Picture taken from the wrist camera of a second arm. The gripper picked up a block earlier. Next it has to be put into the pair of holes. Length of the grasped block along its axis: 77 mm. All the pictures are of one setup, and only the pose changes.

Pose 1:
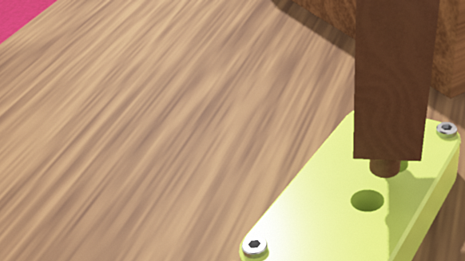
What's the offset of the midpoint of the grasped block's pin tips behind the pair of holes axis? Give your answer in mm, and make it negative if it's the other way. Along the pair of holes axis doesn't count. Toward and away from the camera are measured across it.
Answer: 3
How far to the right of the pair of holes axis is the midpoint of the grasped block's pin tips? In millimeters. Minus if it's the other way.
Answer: 1
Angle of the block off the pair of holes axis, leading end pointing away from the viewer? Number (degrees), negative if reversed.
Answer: 0

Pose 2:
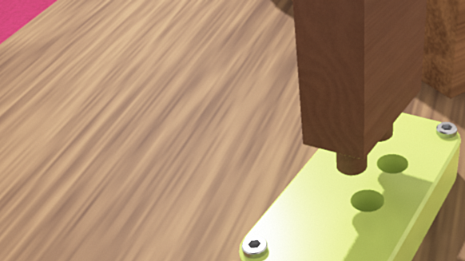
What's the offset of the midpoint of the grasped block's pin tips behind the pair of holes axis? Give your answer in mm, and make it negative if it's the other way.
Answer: 2
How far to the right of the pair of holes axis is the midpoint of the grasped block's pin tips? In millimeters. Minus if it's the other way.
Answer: -4
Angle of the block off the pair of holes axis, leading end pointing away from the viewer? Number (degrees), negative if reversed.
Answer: -3

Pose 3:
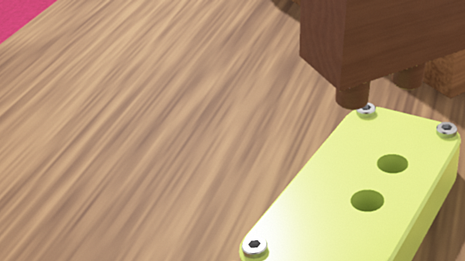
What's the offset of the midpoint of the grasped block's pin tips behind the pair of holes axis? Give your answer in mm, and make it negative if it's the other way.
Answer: 2
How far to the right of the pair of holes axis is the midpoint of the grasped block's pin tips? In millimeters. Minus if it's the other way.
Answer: 0
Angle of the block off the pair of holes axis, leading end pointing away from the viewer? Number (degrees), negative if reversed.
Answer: 2

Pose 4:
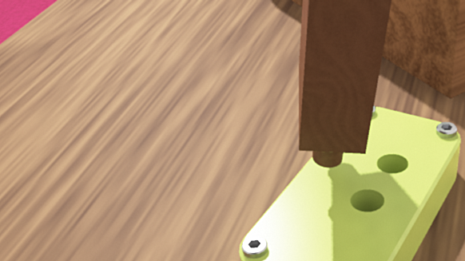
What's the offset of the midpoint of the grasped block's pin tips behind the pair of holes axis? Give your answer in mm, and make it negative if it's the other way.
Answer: 7
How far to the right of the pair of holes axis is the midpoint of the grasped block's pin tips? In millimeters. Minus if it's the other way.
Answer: -15
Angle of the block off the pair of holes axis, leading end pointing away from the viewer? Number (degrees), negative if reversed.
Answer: 3

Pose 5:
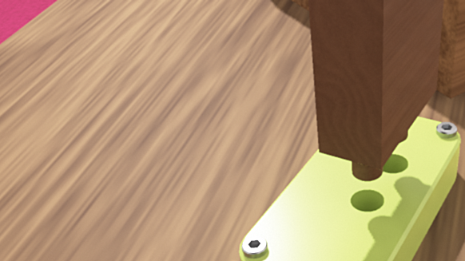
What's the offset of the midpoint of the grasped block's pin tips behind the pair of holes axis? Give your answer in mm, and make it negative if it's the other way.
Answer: 0
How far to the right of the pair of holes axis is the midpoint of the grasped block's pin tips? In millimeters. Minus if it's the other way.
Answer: 0
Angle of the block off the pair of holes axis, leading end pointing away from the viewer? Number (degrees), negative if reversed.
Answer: 0

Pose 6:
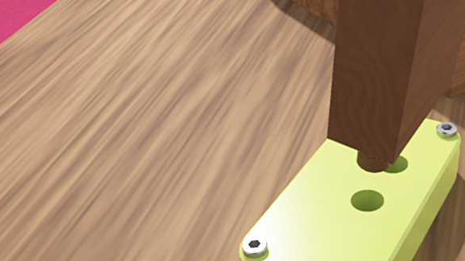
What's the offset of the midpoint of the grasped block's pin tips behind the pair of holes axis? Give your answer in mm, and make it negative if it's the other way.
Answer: -6
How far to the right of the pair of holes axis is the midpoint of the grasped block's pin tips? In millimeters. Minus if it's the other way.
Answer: 2
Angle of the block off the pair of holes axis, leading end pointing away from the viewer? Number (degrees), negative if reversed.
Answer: 3

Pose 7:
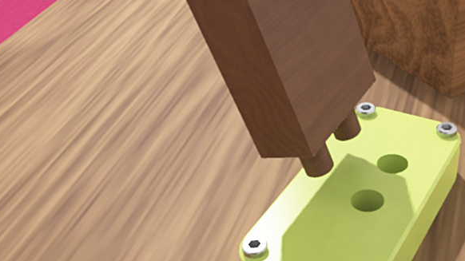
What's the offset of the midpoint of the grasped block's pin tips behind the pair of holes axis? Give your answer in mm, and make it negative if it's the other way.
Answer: 6
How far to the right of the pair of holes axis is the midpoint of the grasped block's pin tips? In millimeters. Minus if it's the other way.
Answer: -13
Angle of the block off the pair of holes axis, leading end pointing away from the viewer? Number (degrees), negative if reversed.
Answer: -8

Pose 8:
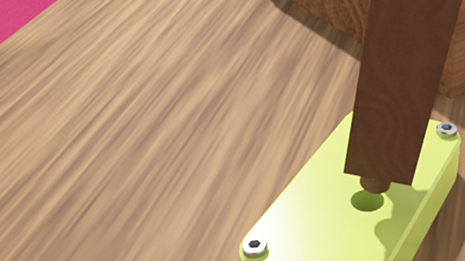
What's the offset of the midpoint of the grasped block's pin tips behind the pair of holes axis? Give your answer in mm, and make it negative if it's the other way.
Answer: -2
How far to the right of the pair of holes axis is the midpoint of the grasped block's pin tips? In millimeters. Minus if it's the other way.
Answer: -1
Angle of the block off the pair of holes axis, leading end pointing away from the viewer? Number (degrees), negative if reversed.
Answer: 4
